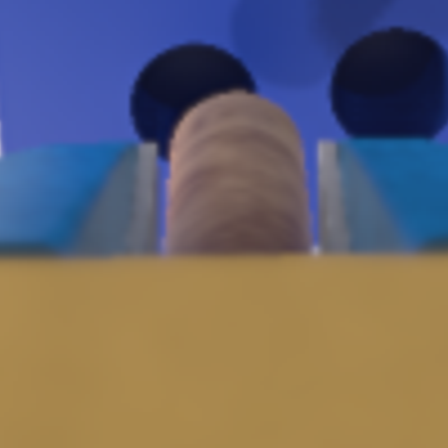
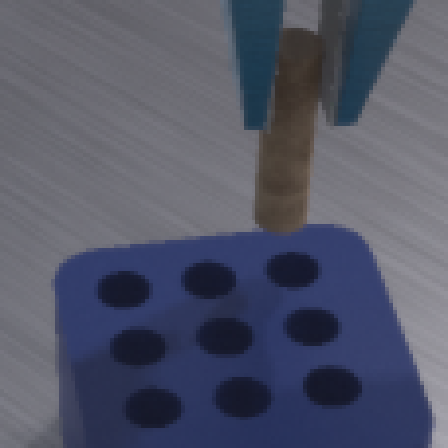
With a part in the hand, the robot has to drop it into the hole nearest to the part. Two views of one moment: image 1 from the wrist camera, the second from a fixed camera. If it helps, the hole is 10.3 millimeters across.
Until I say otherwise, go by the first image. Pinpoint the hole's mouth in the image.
(194, 105)
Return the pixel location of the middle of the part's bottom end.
(237, 156)
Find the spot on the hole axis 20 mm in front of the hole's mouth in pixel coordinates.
(200, 187)
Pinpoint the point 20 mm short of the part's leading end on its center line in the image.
(238, 249)
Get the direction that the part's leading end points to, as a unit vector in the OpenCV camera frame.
[0.01, -0.32, 0.95]
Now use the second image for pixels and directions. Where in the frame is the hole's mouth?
(293, 270)
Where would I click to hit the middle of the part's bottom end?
(280, 216)
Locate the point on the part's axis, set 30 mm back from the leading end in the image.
(292, 80)
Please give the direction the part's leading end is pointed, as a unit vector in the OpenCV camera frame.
[-0.01, 0.72, 0.70]
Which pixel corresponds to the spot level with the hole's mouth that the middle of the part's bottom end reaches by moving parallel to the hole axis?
(277, 271)
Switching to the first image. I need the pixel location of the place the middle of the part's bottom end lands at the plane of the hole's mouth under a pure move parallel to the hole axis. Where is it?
(231, 105)
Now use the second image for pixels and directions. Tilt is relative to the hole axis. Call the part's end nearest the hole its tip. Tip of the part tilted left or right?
Left
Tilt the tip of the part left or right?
Right
